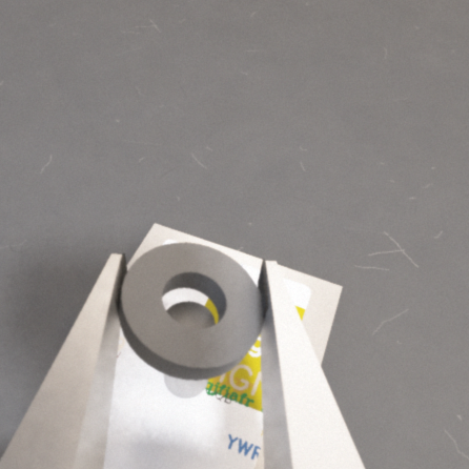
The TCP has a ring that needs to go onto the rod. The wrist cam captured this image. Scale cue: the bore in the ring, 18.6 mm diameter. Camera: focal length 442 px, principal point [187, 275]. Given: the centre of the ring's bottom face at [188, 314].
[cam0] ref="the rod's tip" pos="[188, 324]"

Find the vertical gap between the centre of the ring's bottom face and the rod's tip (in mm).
5.6

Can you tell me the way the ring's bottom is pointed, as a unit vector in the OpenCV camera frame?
[-0.22, 0.56, 0.80]

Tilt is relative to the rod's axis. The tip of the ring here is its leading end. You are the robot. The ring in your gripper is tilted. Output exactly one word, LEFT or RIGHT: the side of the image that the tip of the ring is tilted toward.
LEFT

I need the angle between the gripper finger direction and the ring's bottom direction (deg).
90

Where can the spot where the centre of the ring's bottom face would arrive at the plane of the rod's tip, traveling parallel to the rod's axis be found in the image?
[187, 324]

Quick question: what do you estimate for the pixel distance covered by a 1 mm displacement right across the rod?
3.3

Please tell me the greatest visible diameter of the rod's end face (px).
55

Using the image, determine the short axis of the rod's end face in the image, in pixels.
48

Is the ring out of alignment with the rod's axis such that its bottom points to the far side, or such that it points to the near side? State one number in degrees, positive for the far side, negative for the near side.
1

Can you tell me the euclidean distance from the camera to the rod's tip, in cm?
13.6 cm
